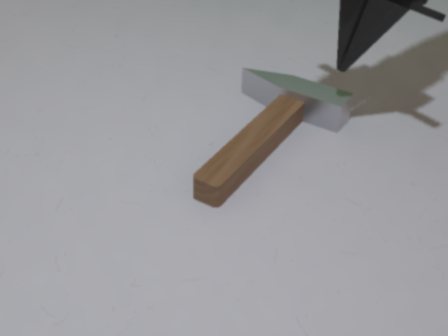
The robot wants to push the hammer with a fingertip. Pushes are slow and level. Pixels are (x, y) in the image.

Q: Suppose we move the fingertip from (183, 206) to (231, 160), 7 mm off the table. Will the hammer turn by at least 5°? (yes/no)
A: no
